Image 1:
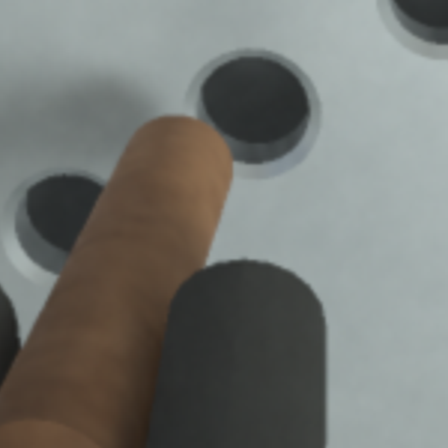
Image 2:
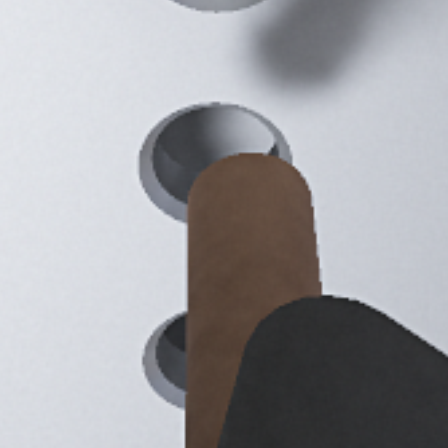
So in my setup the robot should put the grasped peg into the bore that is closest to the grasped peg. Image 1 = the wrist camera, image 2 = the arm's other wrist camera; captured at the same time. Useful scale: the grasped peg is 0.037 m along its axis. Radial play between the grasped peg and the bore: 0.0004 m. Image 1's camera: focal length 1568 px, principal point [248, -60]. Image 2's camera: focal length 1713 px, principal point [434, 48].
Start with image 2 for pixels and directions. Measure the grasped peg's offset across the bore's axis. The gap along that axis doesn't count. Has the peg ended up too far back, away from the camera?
No
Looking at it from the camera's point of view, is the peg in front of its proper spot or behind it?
front
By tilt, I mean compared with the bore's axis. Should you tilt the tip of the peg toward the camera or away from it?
toward
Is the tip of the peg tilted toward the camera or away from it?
away
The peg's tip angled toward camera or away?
away
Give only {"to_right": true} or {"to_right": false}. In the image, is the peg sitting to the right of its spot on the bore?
{"to_right": true}
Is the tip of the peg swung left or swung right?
It's swung left.
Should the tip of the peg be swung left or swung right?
It should be swung right.
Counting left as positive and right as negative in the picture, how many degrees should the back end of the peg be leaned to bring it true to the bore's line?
1.7°
